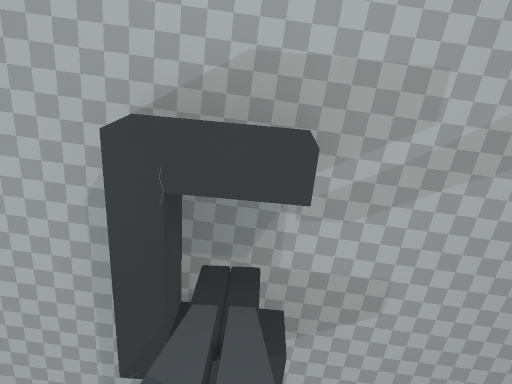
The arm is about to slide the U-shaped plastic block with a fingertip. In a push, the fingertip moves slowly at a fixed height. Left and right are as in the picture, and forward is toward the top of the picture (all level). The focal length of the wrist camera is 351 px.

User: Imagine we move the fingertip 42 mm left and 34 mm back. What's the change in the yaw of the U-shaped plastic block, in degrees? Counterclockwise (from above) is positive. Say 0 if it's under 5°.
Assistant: -18

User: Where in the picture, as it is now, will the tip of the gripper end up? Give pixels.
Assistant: (125, 346)

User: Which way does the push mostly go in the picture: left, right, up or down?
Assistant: left

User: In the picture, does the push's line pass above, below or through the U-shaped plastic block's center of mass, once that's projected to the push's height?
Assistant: Below it
